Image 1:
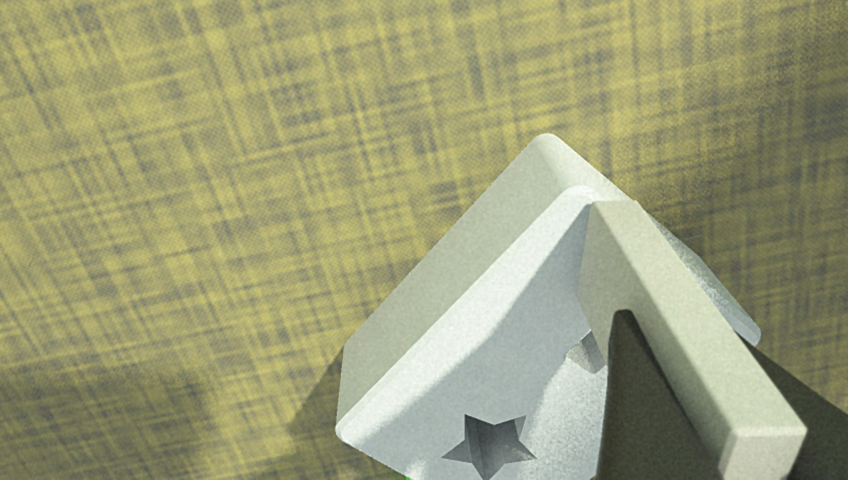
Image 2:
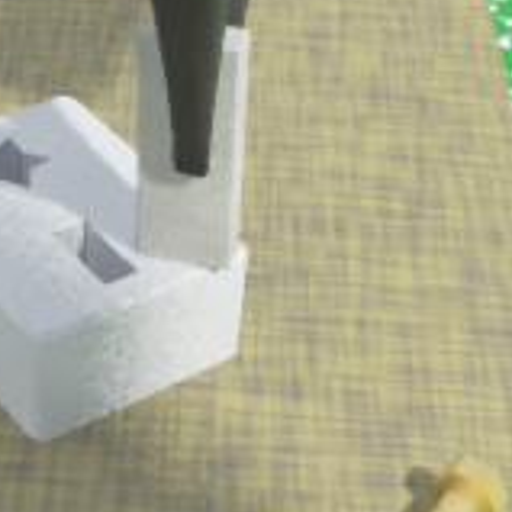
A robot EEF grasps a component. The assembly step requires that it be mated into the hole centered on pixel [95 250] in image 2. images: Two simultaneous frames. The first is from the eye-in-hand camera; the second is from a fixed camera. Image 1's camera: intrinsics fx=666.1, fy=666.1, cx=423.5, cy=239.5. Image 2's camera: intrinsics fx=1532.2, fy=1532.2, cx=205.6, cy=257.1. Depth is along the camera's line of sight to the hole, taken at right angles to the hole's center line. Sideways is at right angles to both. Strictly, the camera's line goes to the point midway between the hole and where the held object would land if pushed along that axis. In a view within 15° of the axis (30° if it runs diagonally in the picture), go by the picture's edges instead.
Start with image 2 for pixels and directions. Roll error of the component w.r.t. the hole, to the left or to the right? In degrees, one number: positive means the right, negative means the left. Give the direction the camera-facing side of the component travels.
38.3
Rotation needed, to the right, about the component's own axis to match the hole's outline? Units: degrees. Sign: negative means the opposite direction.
-38.3
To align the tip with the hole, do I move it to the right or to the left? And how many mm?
20 mm left
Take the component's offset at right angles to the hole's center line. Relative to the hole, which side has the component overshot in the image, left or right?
Right
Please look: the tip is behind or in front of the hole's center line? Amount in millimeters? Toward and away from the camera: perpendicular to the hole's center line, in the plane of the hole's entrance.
0 mm
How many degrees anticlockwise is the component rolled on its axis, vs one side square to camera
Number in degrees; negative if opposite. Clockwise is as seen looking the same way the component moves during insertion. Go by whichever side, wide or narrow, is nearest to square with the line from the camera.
-14.5
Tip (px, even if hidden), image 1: (605, 249)
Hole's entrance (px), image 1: (617, 333)
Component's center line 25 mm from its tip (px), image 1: (652, 333)
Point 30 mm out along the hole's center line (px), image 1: (674, 445)
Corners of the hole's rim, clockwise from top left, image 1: (565, 357), (642, 286), (672, 310), (594, 377)
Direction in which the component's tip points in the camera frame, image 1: [-0.05, -0.49, 0.87]
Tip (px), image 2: (187, 251)
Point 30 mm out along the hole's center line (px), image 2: (98, 135)
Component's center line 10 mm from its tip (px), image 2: (188, 215)
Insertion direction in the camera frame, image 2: [-0.07, 0.78, 0.62]
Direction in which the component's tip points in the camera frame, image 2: [-0.03, 0.78, 0.62]
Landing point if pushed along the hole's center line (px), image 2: (187, 253)
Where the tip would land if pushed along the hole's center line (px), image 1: (604, 248)
